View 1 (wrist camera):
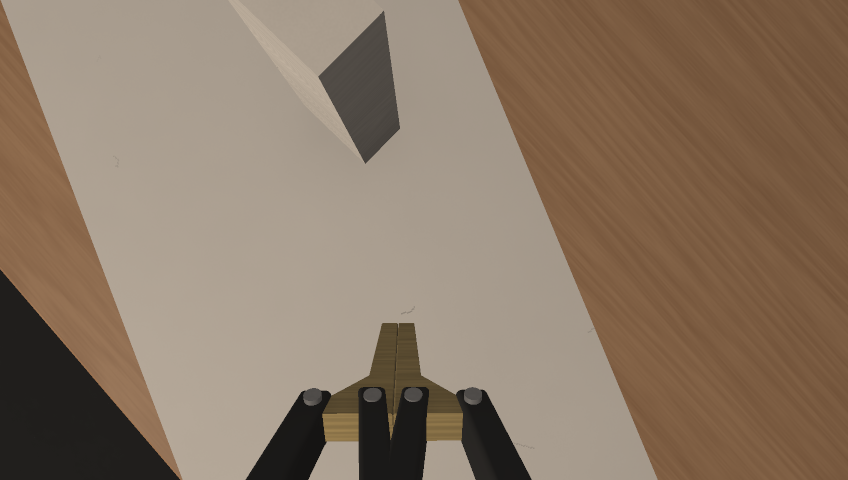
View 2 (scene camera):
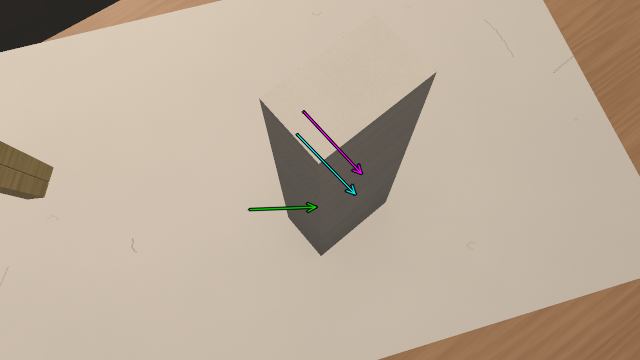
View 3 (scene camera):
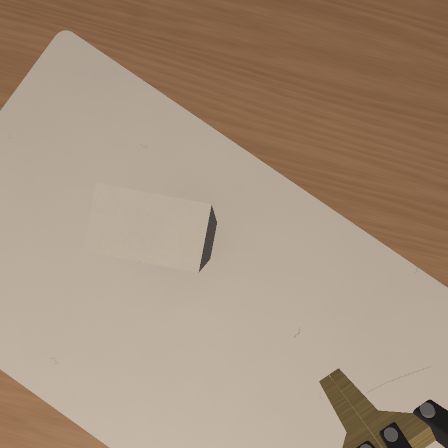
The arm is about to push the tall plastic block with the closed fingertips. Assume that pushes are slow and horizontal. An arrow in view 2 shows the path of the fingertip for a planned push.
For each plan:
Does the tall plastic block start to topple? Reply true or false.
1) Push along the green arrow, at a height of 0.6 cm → false
